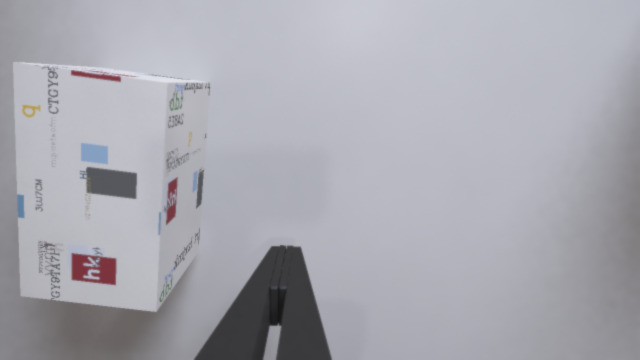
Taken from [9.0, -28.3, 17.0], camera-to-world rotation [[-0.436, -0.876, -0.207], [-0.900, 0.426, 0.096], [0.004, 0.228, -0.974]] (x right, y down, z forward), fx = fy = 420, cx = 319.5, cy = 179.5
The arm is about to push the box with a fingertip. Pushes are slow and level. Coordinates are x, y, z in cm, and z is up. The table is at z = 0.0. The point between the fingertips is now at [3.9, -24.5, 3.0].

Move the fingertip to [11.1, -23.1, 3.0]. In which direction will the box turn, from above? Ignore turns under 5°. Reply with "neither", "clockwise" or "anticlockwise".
anticlockwise

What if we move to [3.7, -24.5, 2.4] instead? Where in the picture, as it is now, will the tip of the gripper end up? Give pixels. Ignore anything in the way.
[289, 257]

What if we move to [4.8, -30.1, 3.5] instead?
[421, 175]

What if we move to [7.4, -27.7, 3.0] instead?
[321, 133]
